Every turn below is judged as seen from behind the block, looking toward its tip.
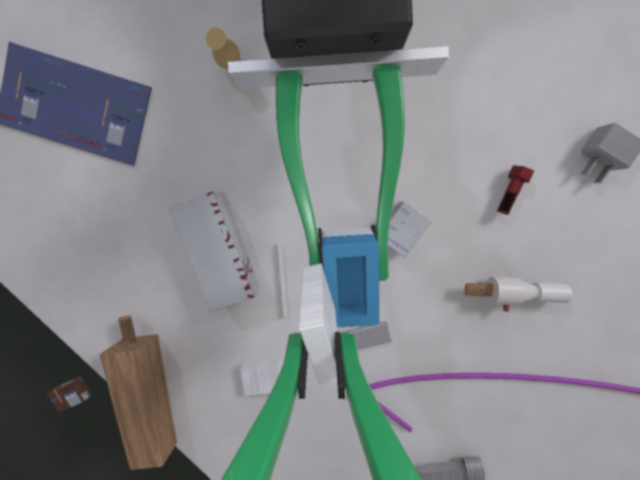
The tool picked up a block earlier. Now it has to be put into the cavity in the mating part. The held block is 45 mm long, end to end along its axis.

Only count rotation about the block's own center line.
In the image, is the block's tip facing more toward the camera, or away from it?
Away

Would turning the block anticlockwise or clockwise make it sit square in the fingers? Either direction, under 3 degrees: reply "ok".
Clockwise
